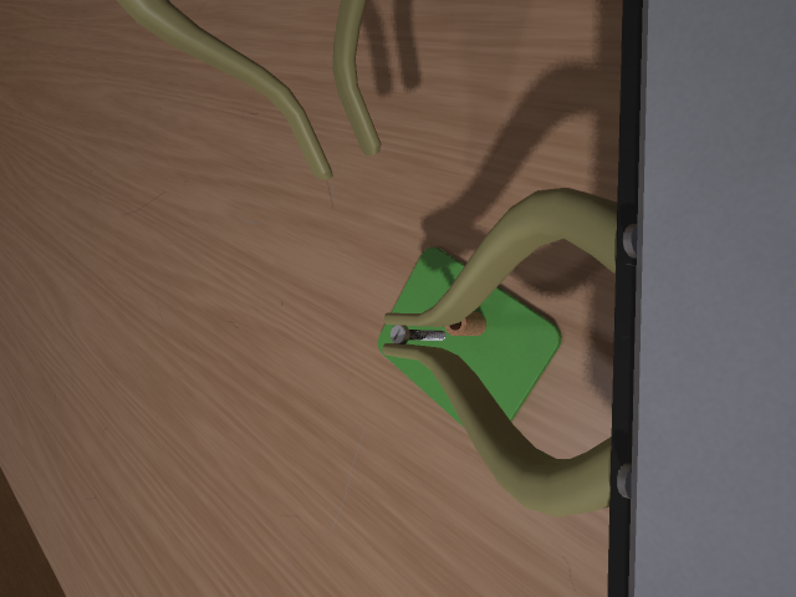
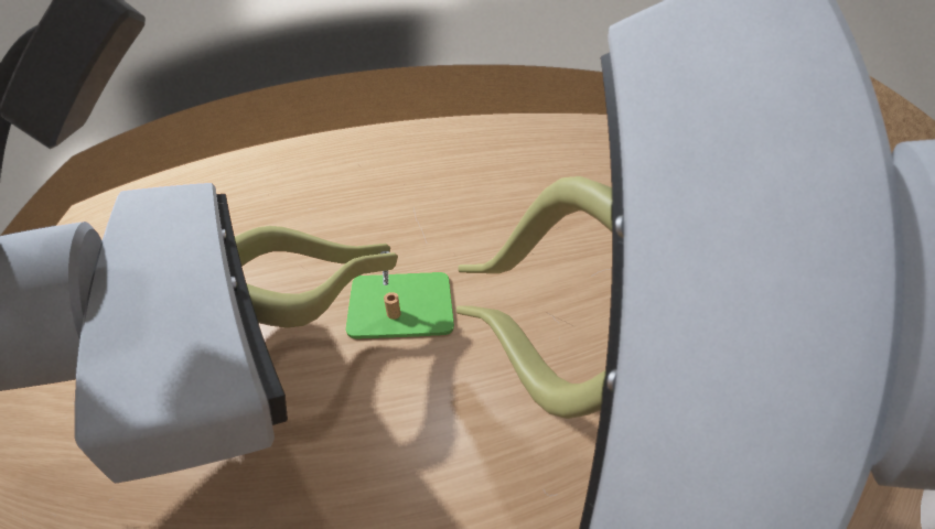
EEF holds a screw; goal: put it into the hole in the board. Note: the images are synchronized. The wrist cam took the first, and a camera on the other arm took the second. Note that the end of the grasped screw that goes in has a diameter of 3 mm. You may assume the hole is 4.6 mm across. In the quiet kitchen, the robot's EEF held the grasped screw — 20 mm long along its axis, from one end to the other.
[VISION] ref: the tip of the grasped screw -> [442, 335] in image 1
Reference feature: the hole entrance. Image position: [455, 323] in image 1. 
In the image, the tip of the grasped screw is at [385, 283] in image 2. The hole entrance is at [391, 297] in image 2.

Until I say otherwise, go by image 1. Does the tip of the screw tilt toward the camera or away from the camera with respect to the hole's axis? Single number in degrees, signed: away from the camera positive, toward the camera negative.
-6
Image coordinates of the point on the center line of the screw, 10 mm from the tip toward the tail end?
[420, 334]
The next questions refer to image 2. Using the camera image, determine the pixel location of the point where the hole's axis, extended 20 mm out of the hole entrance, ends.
[387, 270]
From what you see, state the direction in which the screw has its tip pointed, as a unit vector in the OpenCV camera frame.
[-0.14, 0.76, 0.63]
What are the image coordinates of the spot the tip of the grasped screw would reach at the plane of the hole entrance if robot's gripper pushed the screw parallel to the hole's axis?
[387, 293]
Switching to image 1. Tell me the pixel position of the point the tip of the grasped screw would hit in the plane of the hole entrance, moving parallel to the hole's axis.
[455, 335]
